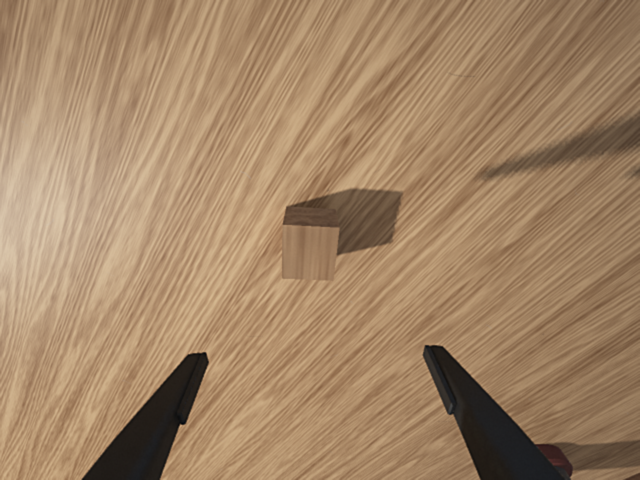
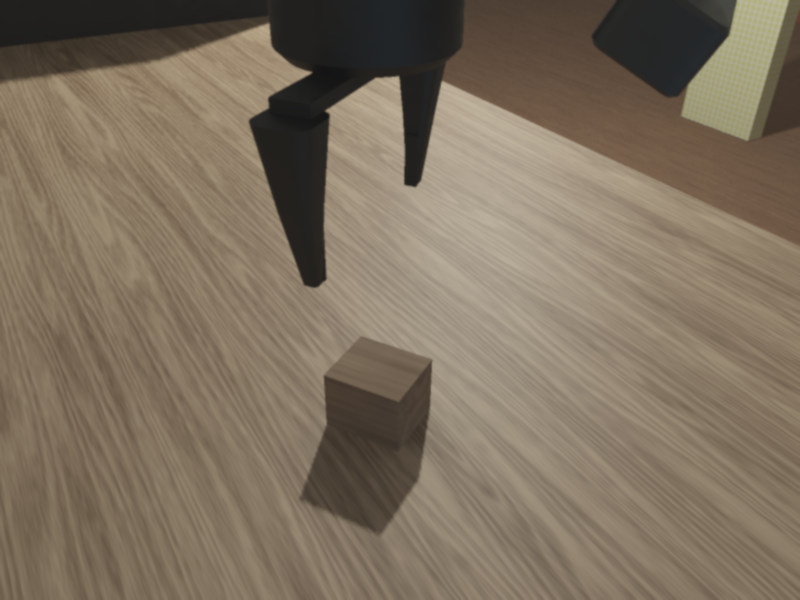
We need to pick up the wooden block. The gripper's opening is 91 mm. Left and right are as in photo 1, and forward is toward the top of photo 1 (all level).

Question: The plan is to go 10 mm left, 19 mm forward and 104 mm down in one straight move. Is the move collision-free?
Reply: Yes
